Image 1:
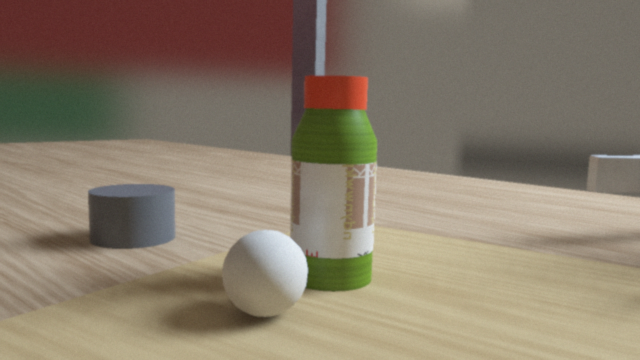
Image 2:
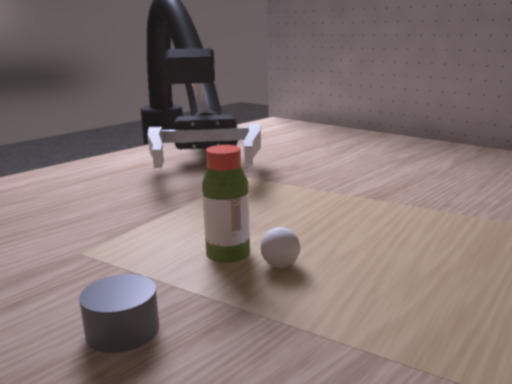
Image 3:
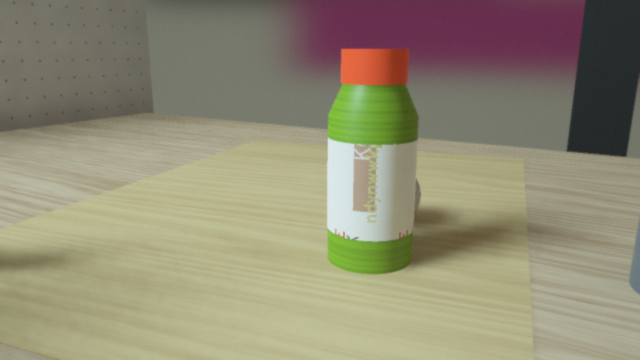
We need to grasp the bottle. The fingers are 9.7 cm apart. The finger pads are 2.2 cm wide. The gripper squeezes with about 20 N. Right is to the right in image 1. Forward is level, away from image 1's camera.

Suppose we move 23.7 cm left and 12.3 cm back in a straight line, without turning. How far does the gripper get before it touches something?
About 16.9 cm
